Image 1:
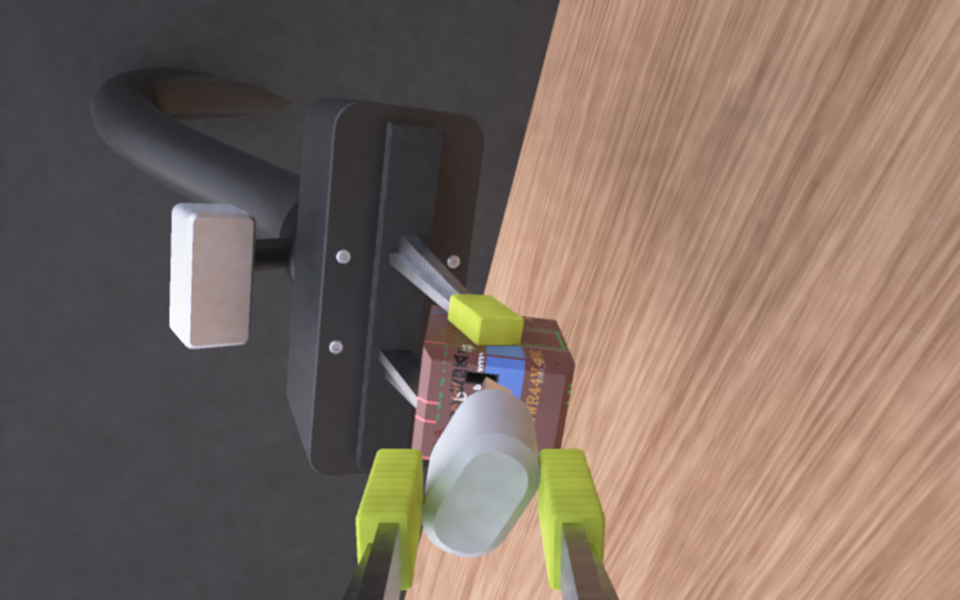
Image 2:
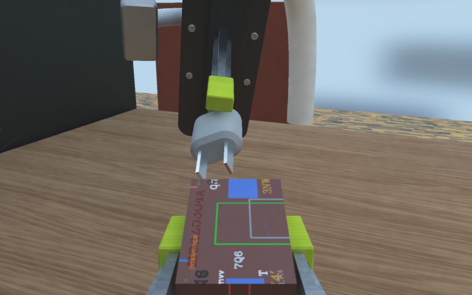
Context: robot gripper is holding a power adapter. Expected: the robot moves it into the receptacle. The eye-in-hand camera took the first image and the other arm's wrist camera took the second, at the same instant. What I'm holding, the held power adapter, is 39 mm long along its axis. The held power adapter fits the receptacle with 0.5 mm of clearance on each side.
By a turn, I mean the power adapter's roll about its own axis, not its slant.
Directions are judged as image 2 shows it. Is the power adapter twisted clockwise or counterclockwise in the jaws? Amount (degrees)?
30 degrees counterclockwise
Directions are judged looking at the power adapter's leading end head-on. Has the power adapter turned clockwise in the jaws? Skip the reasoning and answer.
no
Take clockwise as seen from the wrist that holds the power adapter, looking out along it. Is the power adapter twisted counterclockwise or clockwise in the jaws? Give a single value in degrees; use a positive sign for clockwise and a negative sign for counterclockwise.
30
